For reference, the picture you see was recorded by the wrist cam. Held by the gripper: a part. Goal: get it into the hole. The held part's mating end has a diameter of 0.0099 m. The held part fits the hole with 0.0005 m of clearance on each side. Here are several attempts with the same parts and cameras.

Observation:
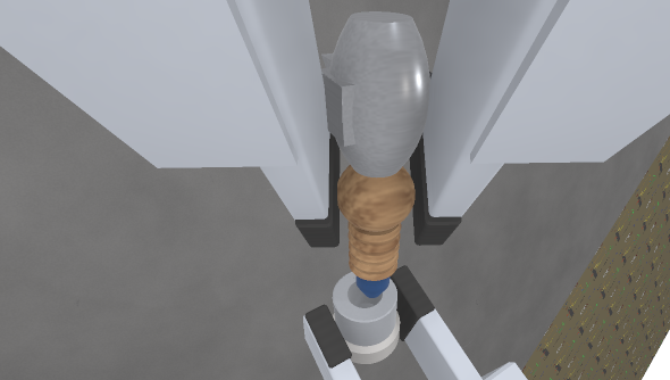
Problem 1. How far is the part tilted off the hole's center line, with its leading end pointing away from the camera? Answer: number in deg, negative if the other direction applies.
-2
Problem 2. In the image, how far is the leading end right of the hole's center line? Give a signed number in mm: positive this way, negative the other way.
+2.3
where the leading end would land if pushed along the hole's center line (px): (372, 297)
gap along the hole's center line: 2.8 mm

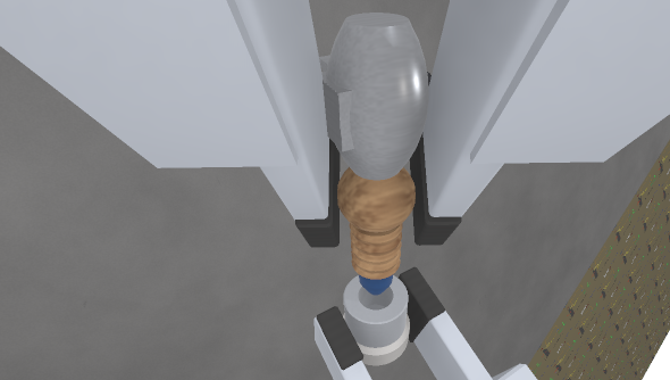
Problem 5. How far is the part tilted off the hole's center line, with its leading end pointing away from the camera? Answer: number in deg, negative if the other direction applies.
0
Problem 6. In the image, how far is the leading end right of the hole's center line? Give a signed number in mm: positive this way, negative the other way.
0.0
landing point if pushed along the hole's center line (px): (375, 295)
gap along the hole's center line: 3.2 mm

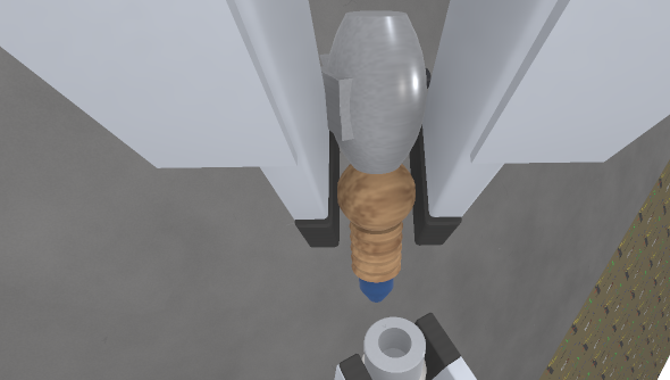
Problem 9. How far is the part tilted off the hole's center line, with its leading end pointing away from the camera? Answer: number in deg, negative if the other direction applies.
-3
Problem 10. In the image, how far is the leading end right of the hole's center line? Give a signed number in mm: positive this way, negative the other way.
-6.2
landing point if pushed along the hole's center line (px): (376, 334)
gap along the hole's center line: 19.7 mm

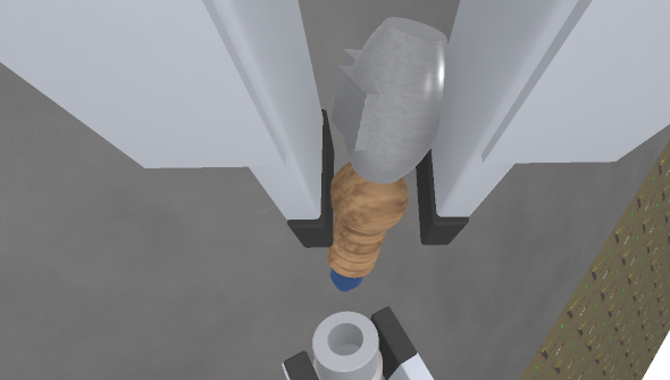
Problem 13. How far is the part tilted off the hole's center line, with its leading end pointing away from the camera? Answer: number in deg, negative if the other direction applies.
+3
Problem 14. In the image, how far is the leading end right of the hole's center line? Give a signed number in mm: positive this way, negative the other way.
+1.0
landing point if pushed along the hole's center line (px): (345, 308)
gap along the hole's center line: 12.3 mm

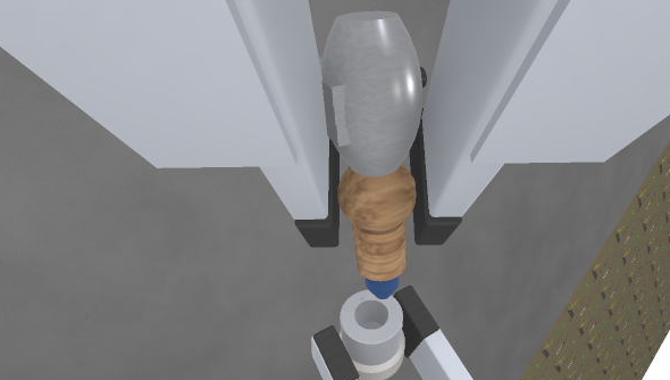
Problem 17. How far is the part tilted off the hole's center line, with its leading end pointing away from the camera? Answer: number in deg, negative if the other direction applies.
-3
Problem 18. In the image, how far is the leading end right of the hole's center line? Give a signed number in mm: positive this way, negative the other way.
+3.5
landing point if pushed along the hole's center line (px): (382, 313)
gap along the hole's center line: 10.4 mm

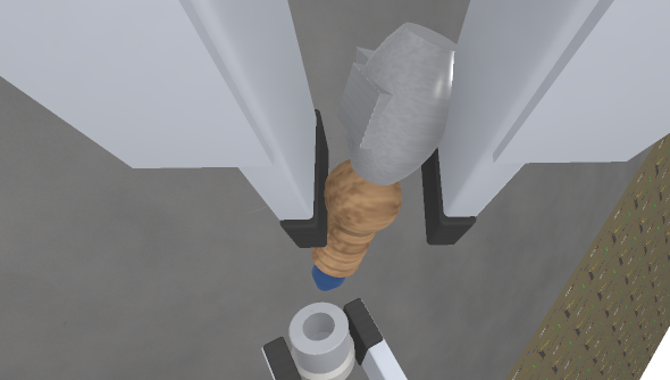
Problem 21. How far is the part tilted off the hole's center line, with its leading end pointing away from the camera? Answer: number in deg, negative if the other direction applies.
+6
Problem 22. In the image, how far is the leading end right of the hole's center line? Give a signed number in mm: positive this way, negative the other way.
+3.8
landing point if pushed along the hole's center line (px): (330, 325)
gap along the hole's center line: 22.2 mm
